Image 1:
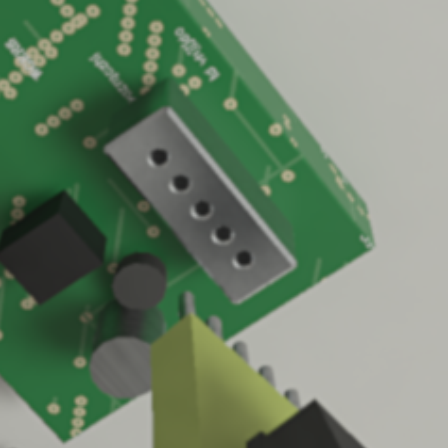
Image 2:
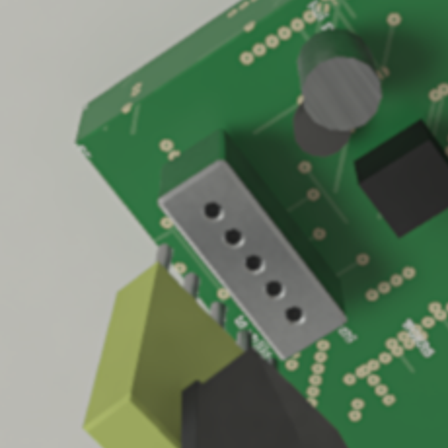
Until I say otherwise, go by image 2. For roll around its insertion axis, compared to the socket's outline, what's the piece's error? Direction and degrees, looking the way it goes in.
Counterclockwise 6°
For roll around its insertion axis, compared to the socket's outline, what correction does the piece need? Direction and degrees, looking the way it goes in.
Clockwise 6°
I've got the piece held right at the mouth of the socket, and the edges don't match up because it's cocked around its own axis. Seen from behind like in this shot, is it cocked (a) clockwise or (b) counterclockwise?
b
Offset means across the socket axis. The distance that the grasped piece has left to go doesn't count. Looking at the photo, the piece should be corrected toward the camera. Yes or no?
No
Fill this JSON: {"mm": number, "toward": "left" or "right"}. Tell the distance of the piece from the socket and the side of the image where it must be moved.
{"mm": 3, "toward": "right"}
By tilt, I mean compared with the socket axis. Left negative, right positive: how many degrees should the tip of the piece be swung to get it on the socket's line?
-4°
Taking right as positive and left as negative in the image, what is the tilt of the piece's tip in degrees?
4°
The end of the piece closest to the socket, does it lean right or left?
It leans right.
